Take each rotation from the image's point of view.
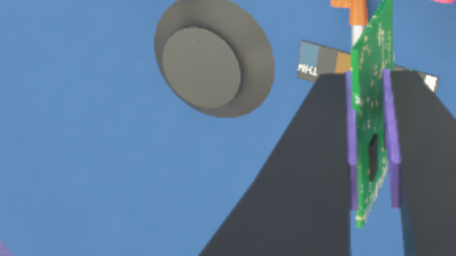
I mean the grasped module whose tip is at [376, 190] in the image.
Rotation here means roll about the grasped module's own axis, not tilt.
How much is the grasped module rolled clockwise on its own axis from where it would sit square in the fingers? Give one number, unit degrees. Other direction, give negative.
17.5
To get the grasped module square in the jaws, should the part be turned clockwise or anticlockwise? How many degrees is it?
17.5 deg anticlockwise
